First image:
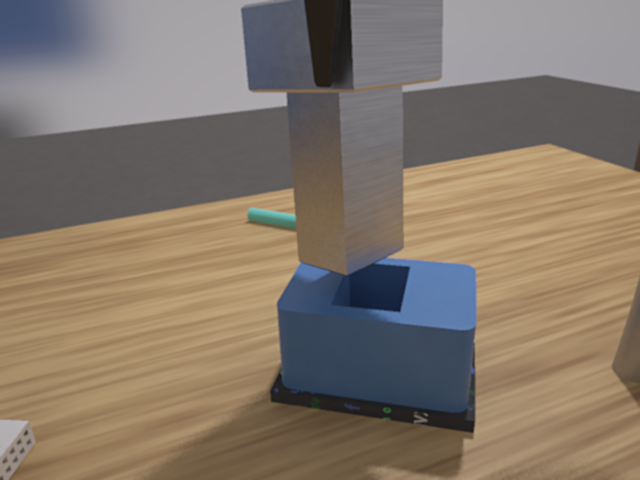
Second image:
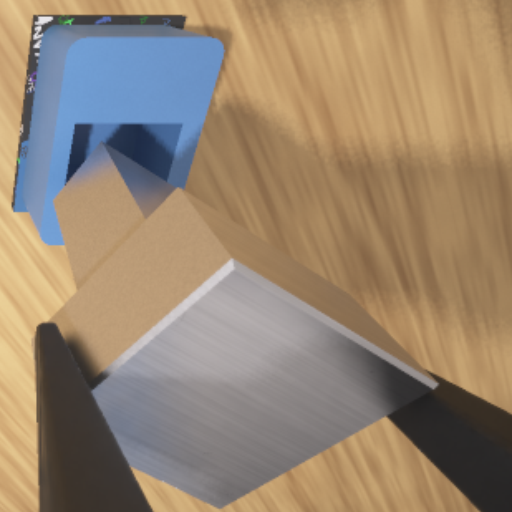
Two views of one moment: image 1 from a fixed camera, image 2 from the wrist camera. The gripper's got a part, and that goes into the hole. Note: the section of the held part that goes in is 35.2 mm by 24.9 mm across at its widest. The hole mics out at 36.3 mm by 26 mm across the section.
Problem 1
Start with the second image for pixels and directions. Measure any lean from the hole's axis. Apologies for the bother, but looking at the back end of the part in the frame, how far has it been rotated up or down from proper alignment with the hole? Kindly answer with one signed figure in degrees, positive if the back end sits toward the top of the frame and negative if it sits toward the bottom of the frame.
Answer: -3°

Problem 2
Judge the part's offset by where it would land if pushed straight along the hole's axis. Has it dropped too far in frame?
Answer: Yes

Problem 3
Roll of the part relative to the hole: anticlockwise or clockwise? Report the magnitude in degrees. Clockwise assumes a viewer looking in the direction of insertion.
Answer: 29° clockwise

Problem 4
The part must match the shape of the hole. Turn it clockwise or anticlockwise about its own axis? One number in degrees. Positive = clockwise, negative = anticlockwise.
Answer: -29

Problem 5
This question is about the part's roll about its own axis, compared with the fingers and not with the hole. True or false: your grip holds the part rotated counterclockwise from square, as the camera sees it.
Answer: False

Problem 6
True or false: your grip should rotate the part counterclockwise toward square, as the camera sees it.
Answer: True

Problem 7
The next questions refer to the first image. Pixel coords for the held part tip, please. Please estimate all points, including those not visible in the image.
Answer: [352, 257]

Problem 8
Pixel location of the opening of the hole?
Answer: [372, 284]

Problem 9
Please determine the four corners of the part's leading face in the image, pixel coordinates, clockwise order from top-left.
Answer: [303, 263], [356, 241], [399, 251], [346, 276]

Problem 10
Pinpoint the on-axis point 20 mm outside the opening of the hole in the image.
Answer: [373, 238]

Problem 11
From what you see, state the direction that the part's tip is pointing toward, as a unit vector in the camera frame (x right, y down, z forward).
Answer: [0.06, 0.95, 0.32]

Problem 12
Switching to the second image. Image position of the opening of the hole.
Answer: [120, 161]

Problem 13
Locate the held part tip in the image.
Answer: [117, 195]

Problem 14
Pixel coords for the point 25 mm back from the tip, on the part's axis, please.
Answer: [135, 231]

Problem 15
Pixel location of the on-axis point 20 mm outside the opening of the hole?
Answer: [142, 182]

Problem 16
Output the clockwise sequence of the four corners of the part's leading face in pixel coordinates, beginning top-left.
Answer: [101, 144], [178, 193], [131, 241], [57, 198]

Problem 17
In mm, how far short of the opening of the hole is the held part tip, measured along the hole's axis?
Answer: 9.9 mm

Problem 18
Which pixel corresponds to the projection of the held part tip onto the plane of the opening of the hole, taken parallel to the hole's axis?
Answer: [107, 184]

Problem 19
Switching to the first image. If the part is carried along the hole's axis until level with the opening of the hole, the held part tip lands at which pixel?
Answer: [352, 279]
